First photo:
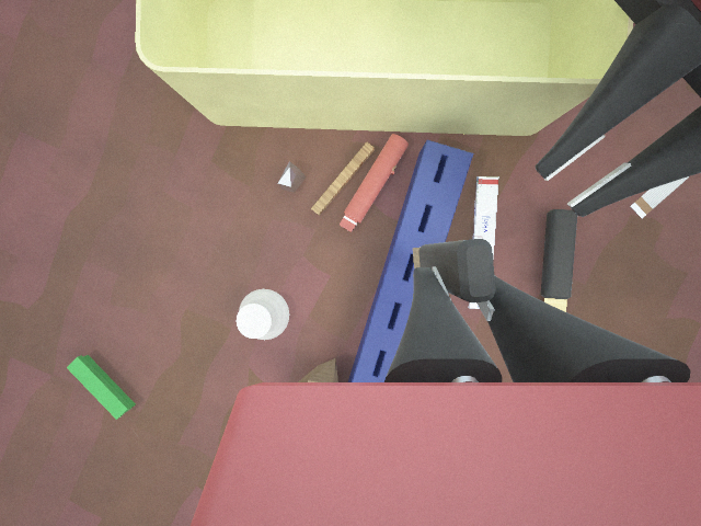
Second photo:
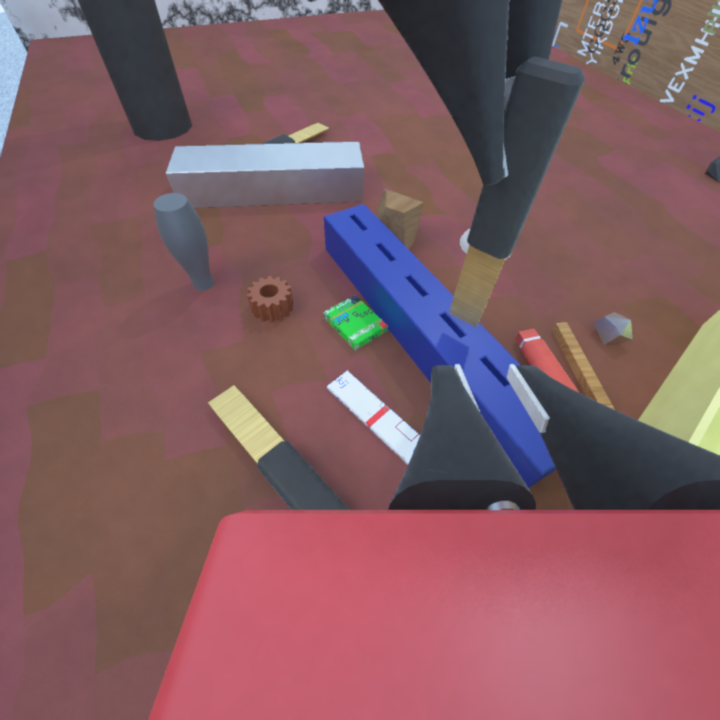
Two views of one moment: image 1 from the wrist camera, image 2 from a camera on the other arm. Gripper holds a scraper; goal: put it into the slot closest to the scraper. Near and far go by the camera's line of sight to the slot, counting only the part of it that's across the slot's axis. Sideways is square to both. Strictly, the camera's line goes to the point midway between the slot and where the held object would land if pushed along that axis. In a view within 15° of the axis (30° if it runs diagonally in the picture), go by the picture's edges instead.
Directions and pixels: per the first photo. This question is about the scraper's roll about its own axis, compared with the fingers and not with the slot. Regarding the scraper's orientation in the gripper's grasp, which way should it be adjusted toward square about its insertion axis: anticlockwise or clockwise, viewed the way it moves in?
Clockwise
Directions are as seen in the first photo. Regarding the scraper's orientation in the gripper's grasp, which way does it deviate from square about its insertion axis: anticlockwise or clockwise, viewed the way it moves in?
Anticlockwise
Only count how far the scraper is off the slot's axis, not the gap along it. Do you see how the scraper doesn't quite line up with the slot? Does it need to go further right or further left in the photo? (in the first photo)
It needs to go further left.
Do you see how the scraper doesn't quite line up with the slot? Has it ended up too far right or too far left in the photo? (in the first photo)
It's ended up too far right.
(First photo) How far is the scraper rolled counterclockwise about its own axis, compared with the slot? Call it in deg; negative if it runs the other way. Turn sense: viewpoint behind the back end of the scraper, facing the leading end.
+22.8
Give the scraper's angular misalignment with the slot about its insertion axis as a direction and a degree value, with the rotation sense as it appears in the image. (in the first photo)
anticlockwise 22.8 deg
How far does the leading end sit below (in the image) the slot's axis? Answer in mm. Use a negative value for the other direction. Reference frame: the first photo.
-5
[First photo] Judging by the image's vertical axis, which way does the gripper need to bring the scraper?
Down
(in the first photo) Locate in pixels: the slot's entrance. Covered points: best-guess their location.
(409, 267)
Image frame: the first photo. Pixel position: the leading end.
(414, 260)
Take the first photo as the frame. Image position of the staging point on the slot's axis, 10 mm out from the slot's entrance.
(412, 268)
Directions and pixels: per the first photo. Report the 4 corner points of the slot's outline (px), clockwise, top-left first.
(411, 253), (416, 255), (408, 281), (402, 279)
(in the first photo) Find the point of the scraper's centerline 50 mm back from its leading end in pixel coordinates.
(432, 263)
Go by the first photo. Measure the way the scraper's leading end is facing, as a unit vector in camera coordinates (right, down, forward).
[0.03, -0.04, 1.00]
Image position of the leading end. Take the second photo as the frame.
(462, 319)
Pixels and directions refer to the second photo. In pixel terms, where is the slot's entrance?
(452, 324)
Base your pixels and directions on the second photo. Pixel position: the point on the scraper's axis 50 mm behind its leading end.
(492, 236)
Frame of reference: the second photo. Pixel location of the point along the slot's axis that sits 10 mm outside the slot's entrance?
(456, 311)
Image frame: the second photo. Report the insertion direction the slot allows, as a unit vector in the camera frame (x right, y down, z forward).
[-0.02, 0.58, 0.81]
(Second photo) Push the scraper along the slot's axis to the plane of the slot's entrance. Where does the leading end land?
(458, 331)
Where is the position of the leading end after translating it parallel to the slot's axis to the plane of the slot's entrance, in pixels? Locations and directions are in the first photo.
(411, 260)
